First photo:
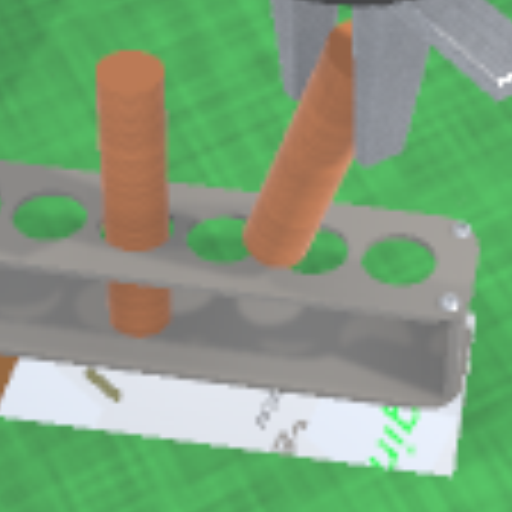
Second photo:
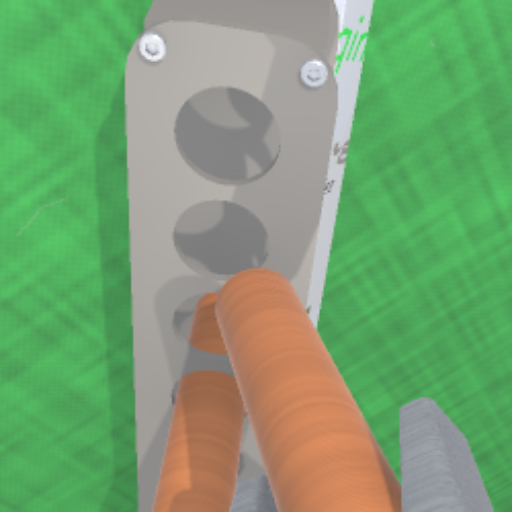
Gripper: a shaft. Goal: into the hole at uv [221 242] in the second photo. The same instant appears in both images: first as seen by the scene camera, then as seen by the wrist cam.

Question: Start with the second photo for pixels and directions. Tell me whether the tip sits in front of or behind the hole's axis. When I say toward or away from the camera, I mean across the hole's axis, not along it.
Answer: Behind
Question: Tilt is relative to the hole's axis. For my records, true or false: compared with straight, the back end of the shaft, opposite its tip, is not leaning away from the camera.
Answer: True
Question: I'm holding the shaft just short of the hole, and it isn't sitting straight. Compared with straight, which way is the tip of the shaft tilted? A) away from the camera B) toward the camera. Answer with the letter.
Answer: A
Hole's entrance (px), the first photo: x=311, y=248
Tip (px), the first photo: x=275, y=239
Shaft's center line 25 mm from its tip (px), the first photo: x=297, y=192
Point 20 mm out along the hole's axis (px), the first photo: x=312, y=195
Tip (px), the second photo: x=256, y=307
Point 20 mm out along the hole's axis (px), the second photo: x=210, y=297
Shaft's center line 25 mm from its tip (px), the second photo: x=278, y=358
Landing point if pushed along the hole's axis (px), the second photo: x=260, y=278
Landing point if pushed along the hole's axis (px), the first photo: x=275, y=267
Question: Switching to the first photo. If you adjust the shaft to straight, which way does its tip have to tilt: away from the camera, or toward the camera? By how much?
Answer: Toward the camera, 16 degrees
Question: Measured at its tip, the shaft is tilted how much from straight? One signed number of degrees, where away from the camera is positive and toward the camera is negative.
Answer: +16°
